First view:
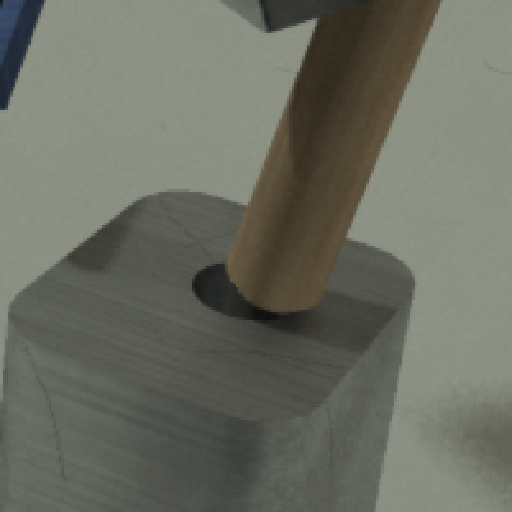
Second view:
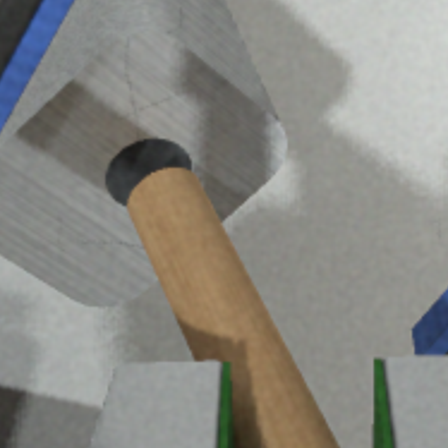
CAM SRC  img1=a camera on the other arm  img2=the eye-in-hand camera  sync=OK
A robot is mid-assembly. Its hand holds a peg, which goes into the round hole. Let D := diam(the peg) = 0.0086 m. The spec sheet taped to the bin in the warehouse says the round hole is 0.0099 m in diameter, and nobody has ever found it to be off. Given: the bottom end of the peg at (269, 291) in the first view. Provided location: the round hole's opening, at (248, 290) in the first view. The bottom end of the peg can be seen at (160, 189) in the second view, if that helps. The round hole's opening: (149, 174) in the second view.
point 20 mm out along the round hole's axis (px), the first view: (278, 78)
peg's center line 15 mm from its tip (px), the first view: (326, 143)
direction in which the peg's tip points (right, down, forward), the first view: [-0.31, 0.87, 0.39]
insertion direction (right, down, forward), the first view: [-0.12, 0.92, 0.36]
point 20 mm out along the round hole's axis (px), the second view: (182, 298)
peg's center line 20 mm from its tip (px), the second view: (226, 324)
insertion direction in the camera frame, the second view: [-0.25, -0.44, 0.86]
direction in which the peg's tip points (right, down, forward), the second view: [-0.40, -0.52, 0.76]
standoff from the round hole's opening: 0.7 mm
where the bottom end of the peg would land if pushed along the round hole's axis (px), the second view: (159, 185)
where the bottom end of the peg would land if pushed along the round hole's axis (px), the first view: (268, 299)
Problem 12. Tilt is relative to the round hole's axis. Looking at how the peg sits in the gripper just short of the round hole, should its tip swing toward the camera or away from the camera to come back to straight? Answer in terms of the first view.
Its tip should swing 2° toward the camera.
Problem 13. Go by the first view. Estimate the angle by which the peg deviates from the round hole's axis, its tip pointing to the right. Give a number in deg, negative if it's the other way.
-11
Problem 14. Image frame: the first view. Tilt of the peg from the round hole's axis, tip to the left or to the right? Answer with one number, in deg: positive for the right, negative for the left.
-11
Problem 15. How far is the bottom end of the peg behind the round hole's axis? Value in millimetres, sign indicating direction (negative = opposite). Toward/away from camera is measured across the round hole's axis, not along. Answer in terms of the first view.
-1.0
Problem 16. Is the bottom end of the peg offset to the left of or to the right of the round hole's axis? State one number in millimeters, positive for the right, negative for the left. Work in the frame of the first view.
1.8
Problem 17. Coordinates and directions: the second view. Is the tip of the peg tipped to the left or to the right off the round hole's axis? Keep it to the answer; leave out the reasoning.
left
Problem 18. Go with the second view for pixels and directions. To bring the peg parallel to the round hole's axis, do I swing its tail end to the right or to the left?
left
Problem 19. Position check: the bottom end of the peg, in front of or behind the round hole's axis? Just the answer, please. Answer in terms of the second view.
behind
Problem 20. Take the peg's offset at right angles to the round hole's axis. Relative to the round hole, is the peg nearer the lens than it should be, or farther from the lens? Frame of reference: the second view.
Farther
